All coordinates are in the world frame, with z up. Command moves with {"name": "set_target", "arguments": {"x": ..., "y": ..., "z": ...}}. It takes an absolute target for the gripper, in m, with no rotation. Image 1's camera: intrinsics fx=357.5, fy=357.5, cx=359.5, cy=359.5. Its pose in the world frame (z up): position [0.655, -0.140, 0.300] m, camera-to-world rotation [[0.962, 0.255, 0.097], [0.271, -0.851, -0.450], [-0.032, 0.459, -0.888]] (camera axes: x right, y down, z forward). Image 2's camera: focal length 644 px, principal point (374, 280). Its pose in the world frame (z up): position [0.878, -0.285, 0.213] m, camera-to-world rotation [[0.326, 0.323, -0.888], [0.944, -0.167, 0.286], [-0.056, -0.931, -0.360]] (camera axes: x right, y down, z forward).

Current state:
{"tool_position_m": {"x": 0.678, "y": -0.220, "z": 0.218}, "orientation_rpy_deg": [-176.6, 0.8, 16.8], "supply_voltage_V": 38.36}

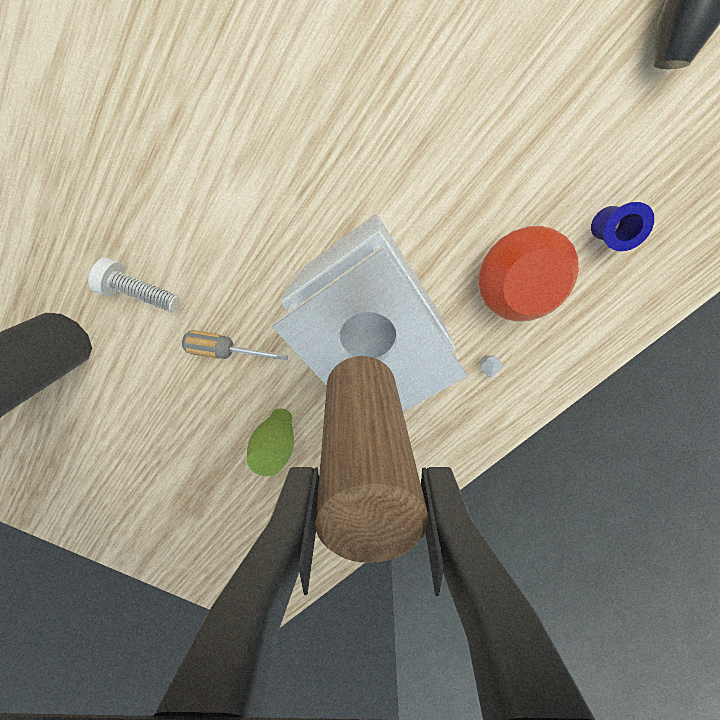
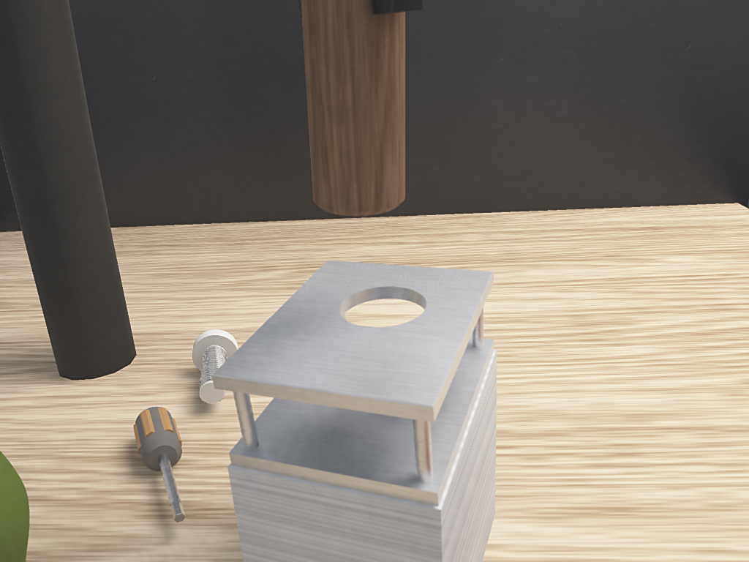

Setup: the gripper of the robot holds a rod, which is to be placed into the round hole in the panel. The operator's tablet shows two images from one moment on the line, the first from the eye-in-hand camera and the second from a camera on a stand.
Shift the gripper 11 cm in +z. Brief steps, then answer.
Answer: Now at {"x": 0.678, "y": -0.220, "z": 0.218}
Move by {"x": 0.000, "y": 0.000, "z": 0.110}
x: 0.678 + 0.000 = 0.678
y: -0.220 + 0.000 = -0.220
z: 0.218 + 0.110 = 0.328
Answer: {"name": "set_target", "arguments": {"x": 0.678, "y": -0.220, "z": 0.328}}
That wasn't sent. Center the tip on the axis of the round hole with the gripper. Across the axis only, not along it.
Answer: {"name": "set_target", "arguments": {"x": 0.681, "y": -0.216, "z": 0.218}}
